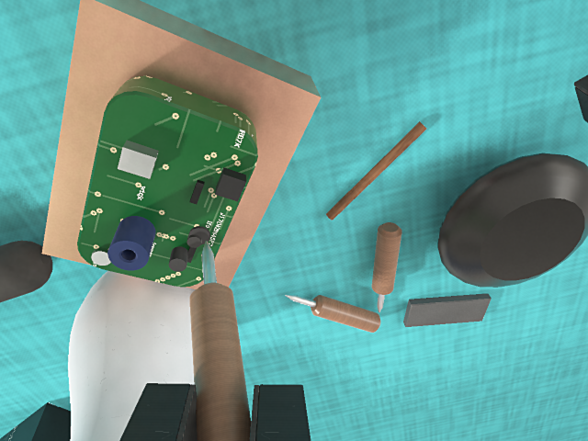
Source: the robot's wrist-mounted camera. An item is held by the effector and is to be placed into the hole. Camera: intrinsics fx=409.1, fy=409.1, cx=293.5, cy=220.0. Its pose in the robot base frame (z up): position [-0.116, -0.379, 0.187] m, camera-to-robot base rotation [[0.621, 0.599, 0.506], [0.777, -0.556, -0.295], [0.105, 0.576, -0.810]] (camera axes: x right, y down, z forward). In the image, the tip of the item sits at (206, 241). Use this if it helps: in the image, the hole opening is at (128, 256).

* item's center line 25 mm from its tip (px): (212, 310)
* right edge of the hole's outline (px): (135, 257)
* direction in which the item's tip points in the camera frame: [-0.22, -0.72, 0.66]
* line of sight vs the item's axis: 49 degrees
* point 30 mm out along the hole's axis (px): (103, 328)
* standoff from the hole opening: 0.56 cm
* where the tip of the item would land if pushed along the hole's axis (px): (207, 230)
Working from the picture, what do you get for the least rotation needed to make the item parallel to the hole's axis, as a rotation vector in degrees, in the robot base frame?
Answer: [-2, -13, 0]
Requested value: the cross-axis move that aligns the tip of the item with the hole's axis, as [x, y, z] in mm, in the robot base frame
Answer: [-10.2, -26.0, 0.0]
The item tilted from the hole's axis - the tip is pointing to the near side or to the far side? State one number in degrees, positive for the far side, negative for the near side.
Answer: -9
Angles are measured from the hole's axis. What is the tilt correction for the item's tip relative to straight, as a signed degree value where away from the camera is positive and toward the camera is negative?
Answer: +9°
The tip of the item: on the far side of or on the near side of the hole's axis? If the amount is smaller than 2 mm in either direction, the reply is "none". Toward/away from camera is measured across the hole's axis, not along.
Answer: near side
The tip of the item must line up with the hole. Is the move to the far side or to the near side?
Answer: far side
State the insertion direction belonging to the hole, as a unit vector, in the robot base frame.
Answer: [0.00, 0.00, -1.00]
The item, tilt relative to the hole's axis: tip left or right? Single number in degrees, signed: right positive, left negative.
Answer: -10
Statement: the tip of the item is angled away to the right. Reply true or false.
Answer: false
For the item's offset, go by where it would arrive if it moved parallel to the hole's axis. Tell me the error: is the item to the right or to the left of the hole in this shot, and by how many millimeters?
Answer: To the right, 22.3 millimeters
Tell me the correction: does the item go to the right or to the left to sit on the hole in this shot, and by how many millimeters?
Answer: To the left, 22.3 millimeters
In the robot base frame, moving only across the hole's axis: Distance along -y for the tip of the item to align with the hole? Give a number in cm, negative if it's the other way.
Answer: 2.60
